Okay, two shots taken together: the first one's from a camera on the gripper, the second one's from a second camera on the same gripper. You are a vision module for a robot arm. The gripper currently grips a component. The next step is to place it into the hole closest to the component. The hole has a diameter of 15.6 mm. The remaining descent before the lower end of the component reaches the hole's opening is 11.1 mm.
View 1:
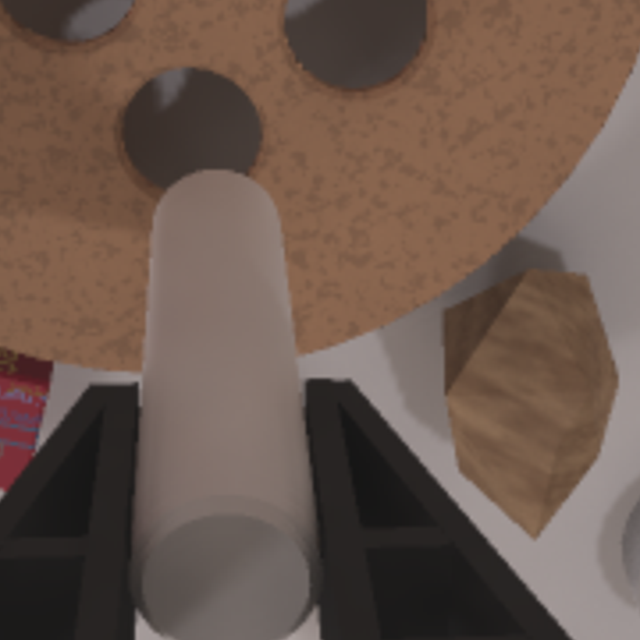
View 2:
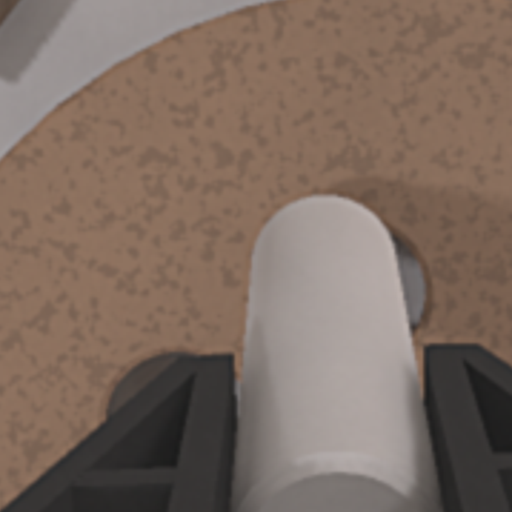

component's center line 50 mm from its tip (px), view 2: (332,446)
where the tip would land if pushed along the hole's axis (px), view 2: (322,244)
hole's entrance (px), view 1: (192,138)
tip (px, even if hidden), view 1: (216,227)
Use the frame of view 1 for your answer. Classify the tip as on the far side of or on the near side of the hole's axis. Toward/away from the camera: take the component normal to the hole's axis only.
far side
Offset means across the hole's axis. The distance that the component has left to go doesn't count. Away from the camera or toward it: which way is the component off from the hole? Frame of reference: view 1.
away
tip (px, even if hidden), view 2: (323,264)
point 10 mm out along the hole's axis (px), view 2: (351,318)
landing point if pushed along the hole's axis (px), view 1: (215,185)
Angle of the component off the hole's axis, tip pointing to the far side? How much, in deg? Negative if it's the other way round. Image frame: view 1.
+4.6
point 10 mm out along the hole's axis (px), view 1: (192,174)
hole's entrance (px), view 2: (348,298)
